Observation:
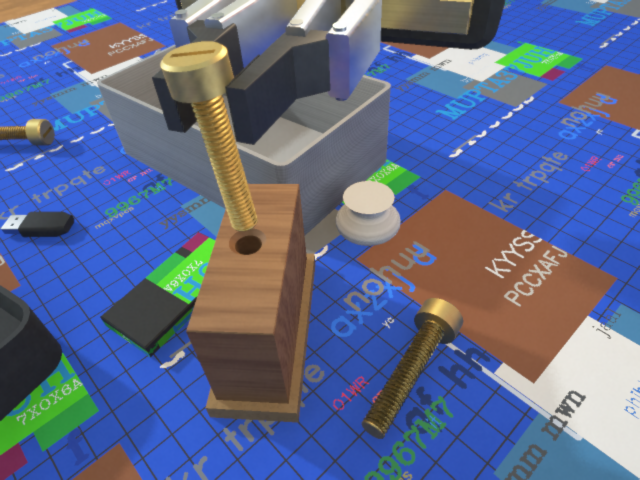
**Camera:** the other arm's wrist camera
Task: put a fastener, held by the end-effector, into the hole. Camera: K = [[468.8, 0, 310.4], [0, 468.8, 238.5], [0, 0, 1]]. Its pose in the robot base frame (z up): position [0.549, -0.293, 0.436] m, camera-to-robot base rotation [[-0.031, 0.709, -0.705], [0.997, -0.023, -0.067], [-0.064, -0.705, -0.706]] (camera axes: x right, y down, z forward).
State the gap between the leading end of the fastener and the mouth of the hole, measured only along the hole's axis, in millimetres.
9.9
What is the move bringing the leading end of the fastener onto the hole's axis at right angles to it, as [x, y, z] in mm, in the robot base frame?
[-0.4, -0.7, 0.0]
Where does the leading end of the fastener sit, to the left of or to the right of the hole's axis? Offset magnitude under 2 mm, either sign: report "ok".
ok
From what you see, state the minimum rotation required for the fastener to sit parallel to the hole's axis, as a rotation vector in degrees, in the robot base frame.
[-4, 2, 0]
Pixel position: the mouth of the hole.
x=247, y=241
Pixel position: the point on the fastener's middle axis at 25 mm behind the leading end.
x=227, y=167
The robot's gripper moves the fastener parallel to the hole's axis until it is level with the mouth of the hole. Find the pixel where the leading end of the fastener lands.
x=249, y=242
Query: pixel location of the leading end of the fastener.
x=245, y=223
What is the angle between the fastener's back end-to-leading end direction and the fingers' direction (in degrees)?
90
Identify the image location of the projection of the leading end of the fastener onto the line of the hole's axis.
x=243, y=222
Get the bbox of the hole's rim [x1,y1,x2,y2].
[233, 231, 261, 251]
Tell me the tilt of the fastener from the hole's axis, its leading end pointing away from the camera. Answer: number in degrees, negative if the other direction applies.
-3
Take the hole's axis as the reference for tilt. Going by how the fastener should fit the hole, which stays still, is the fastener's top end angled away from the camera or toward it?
The top end is angled 3 degrees away from the camera.
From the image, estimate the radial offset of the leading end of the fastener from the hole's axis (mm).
0.8
